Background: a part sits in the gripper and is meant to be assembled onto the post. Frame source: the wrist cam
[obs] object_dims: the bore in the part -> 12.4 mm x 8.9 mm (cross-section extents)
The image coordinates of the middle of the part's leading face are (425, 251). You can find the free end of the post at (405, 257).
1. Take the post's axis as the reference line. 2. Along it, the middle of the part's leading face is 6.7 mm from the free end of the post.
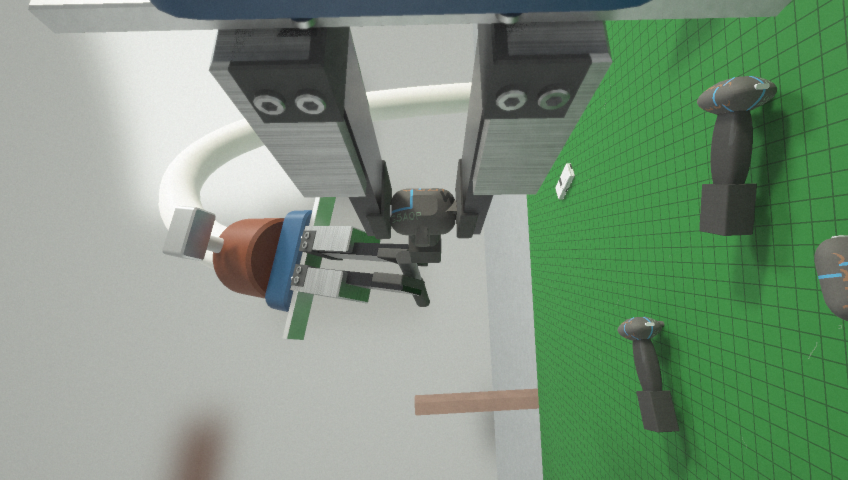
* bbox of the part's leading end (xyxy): [411, 240, 440, 263]
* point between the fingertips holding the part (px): (423, 212)
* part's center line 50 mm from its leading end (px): (423, 221)
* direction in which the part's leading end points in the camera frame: [0.02, 0.31, 0.95]
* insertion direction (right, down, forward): [0.06, 0.31, 0.95]
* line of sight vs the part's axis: 16°
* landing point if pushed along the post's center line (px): (426, 254)
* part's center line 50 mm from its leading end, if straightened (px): (419, 221)
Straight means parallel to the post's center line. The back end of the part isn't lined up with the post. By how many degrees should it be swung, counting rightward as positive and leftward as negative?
-2°
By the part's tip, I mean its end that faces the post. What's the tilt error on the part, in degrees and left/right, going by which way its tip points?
2° left
